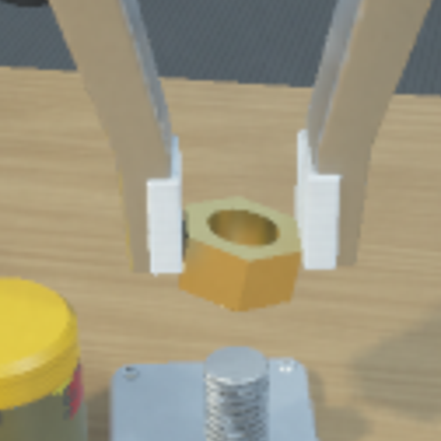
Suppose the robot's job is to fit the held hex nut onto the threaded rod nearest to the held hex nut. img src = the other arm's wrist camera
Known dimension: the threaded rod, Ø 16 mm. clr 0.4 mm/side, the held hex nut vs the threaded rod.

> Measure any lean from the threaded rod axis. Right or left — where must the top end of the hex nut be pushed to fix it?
It must be pushed to the left.

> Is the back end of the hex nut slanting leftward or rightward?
It slants rightward.
